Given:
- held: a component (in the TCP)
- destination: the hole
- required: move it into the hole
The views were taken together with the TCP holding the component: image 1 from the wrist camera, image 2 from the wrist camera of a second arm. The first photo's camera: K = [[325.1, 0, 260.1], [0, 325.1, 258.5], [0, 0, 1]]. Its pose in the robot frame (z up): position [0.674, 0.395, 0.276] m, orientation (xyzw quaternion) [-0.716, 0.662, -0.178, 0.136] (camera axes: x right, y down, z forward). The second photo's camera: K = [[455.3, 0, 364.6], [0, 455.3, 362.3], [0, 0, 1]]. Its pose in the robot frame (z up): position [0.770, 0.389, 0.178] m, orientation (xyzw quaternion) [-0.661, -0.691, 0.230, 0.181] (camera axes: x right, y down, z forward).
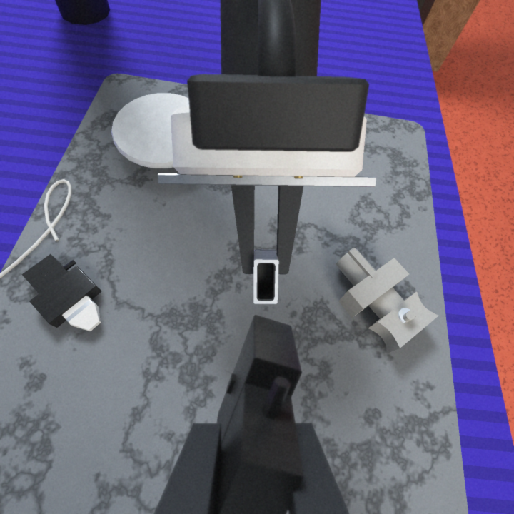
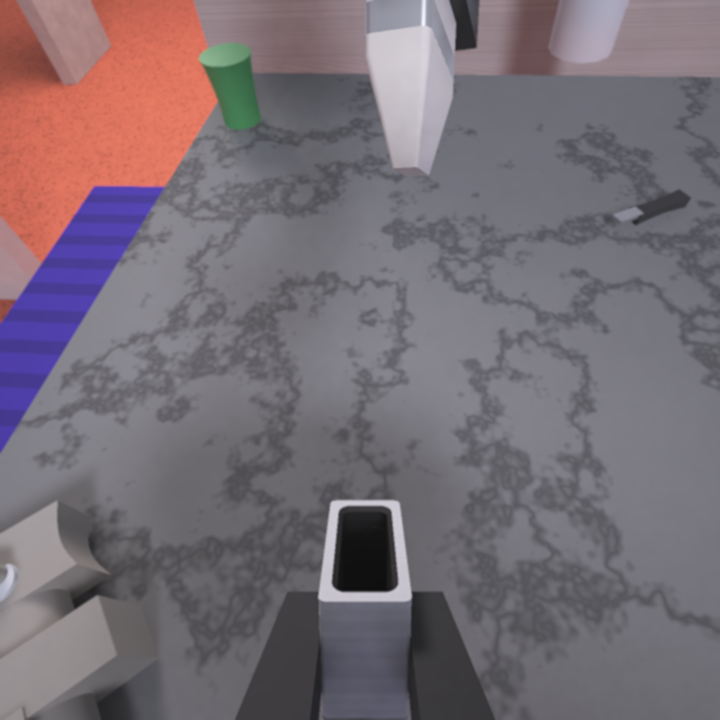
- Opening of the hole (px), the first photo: (265, 282)
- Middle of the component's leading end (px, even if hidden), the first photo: (253, 338)
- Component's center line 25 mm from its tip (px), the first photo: (253, 373)
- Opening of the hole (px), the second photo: (365, 542)
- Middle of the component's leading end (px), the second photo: (411, 172)
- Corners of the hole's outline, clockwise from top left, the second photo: (343, 507), (387, 507), (393, 588), (336, 588)
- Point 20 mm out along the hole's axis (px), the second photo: (365, 448)
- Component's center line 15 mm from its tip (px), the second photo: (414, 65)
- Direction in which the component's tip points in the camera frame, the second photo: [0.00, 0.97, 0.26]
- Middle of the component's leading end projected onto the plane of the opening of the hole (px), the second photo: (402, 535)
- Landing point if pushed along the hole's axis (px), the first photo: (254, 285)
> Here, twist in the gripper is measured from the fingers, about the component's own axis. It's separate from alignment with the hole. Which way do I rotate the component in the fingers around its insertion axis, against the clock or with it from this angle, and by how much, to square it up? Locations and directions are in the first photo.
Against the clock, 18°
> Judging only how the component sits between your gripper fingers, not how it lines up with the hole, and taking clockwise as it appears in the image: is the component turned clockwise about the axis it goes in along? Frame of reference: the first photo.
Yes
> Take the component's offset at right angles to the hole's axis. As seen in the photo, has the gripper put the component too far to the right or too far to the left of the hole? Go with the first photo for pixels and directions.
It has put it too far to the left.
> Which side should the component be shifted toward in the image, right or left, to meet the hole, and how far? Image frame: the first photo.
Right, 7.6 mm
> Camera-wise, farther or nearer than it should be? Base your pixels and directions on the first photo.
Farther
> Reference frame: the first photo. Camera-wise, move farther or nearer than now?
Nearer
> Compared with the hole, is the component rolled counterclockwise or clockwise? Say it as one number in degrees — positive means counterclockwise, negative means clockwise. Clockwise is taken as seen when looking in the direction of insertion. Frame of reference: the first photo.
-18
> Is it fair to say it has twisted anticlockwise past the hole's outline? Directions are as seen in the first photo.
No
